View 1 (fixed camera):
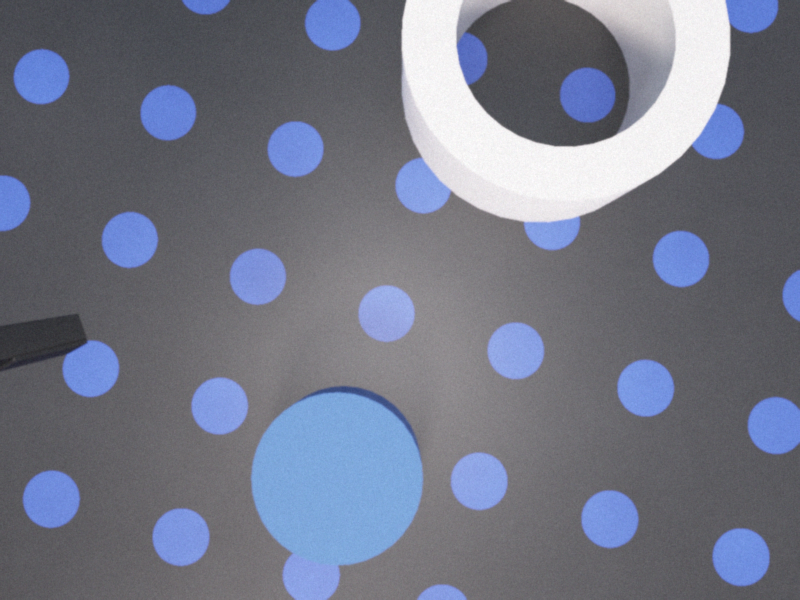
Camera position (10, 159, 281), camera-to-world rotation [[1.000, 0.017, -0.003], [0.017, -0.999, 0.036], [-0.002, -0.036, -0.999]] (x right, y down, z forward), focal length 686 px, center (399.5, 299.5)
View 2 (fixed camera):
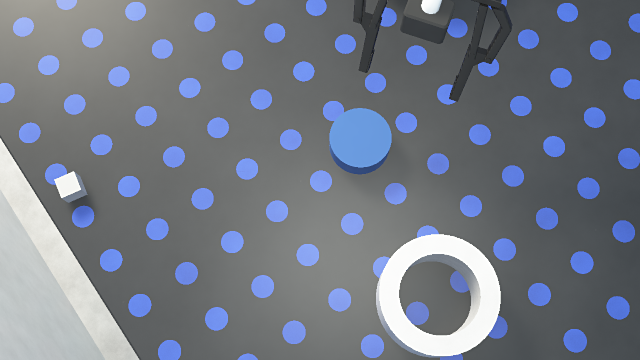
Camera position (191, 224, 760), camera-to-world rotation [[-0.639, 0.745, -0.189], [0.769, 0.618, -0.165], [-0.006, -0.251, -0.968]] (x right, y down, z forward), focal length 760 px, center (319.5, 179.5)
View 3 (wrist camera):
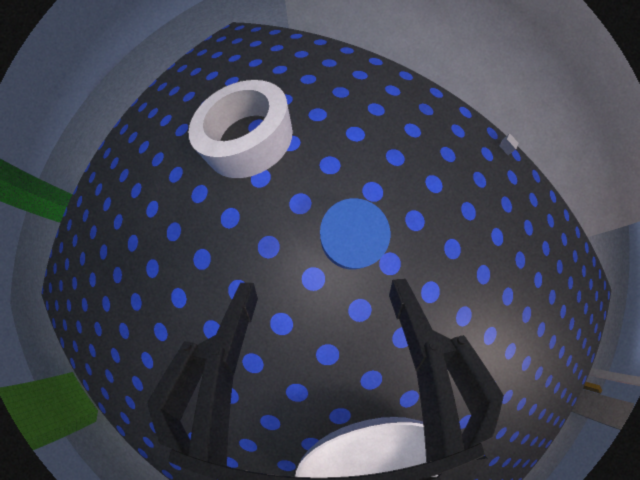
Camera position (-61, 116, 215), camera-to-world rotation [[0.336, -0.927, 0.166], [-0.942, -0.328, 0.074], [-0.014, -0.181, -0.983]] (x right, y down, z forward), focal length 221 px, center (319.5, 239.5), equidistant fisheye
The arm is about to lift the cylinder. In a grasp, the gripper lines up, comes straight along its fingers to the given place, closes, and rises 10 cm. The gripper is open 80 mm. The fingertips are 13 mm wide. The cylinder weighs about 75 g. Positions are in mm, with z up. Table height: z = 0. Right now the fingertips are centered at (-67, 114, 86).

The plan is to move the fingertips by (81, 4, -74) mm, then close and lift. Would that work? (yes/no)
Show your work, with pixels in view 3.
Open fingertips: (306, 206) and (386, 205)
Their height above the table: 12 mm
Way in: clear.
The fingers overlap it by 25 mm from their tips.
Width at the pads: 56 mm
Once gripped, the pads press on it about 20° from head-on.
Weight: about 75 g
Center of mass: (353, 235)
The pads can hold that.
Answer: yes

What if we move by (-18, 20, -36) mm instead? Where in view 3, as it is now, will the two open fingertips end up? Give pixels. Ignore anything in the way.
(239, 300) and (343, 301)

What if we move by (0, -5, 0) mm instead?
(263, 293) and (397, 290)

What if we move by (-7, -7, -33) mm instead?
(275, 301) and (383, 298)

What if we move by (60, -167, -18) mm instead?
(490, 280) and (540, 271)

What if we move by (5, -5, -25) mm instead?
(275, 284) and (388, 281)

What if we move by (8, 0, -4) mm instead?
(261, 278) and (392, 275)

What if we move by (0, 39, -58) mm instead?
(236, 271) and (327, 271)

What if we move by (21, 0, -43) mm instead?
(281, 263) and (382, 261)
